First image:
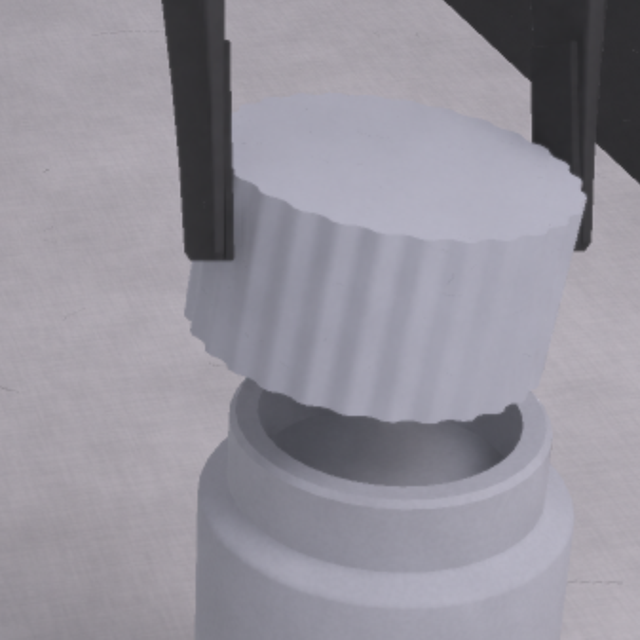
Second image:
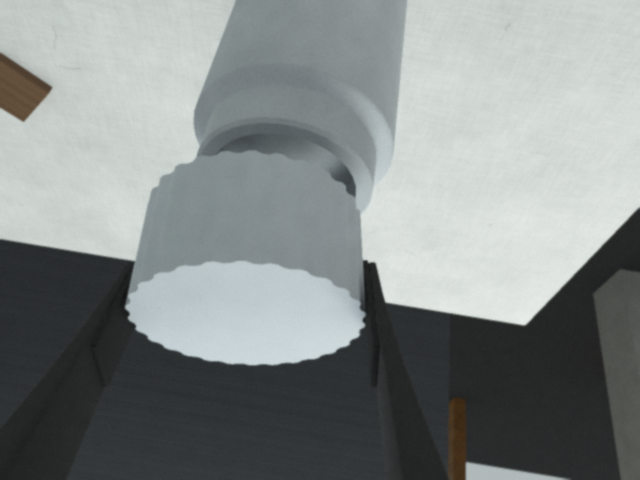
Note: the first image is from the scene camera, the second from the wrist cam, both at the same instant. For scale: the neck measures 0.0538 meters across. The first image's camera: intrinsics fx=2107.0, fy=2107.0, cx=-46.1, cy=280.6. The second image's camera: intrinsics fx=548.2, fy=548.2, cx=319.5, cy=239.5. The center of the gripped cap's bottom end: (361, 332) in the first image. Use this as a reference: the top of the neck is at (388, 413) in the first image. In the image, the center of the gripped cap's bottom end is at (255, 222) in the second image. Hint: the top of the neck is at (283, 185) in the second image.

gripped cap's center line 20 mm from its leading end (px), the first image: (384, 223)
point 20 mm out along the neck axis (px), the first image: (396, 310)
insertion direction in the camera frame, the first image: [0.04, 0.88, 0.48]
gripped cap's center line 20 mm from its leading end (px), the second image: (251, 284)
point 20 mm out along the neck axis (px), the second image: (270, 240)
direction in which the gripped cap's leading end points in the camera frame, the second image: [0.00, -0.83, 0.55]
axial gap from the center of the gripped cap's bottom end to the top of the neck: 15.6 mm
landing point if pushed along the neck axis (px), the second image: (266, 180)
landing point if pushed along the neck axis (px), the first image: (357, 412)
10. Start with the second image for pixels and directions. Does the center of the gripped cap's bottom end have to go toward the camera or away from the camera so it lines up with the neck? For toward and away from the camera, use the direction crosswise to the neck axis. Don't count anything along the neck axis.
away
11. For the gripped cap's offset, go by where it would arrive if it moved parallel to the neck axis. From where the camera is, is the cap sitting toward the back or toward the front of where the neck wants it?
front
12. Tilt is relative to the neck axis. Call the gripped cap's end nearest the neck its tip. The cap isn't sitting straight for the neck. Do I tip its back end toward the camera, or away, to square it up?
Away
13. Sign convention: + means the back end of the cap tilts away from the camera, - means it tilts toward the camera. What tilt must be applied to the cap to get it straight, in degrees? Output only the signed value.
+2.0
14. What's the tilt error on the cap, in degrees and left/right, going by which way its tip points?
7.8° left
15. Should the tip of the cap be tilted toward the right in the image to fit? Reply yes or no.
yes
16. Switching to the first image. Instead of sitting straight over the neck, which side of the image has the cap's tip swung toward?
Left
